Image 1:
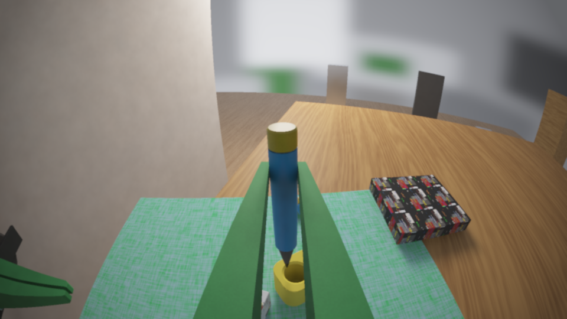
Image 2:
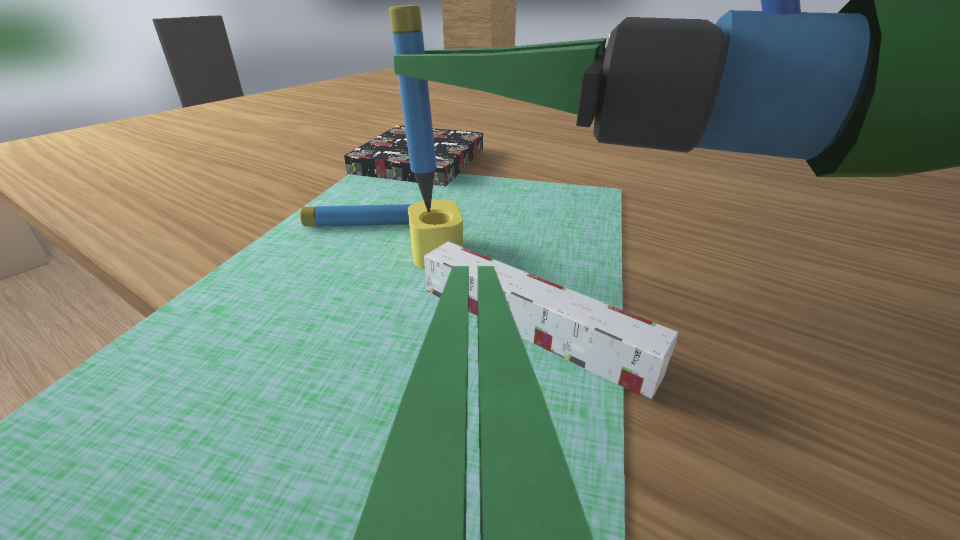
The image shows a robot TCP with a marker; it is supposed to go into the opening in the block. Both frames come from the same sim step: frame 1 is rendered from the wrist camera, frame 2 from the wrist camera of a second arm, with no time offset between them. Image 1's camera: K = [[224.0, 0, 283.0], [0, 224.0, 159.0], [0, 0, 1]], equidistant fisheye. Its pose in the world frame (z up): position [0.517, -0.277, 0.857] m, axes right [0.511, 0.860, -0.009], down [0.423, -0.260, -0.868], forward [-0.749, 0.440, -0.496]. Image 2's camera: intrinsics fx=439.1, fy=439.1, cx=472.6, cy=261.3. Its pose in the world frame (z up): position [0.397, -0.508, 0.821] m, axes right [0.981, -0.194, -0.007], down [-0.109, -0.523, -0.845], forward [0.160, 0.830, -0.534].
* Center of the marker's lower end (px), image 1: (286, 266)
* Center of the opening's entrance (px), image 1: (295, 272)
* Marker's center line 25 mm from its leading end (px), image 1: (286, 249)
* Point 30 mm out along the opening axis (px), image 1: (296, 253)
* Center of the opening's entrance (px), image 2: (436, 216)
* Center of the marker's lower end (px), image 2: (429, 212)
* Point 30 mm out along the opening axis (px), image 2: (433, 178)
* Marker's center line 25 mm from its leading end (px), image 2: (425, 179)
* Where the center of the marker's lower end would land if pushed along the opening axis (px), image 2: (429, 221)
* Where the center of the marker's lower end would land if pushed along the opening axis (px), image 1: (286, 270)
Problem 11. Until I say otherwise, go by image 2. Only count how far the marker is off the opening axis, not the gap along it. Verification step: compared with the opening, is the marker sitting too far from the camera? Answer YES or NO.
NO
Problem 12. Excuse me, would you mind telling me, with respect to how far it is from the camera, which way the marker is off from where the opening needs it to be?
Too near the camera
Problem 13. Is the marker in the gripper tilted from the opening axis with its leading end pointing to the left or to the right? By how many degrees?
3° right
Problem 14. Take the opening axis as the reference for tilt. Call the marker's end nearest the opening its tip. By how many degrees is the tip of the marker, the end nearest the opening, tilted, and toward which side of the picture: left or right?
3° to the right
